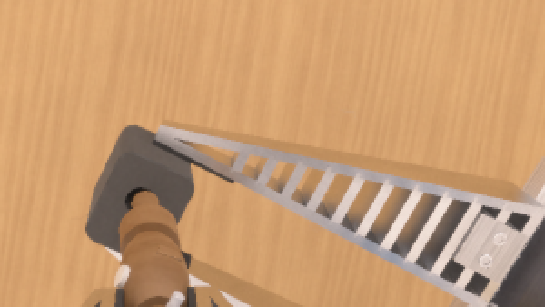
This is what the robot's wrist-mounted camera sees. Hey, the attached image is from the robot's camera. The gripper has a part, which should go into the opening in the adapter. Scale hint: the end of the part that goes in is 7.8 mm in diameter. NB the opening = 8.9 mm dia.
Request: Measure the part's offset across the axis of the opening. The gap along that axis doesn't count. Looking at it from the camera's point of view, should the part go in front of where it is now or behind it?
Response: behind
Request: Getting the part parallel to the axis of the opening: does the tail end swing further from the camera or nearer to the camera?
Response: nearer
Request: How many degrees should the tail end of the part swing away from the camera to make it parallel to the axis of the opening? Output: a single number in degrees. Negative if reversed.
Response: -10
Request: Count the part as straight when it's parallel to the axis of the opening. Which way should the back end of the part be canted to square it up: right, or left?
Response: It should be canted left.
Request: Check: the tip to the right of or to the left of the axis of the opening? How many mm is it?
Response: right, 1.3 mm
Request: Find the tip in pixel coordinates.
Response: (145, 200)
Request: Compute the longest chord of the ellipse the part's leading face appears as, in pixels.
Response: 21 px
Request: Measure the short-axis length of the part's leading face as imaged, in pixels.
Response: 18 px
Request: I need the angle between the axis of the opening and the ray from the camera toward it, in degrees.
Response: 19 deg
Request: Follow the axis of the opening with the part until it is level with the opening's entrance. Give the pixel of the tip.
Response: (145, 197)
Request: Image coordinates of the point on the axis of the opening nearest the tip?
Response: (140, 205)
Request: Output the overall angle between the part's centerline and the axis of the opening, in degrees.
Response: 10 deg
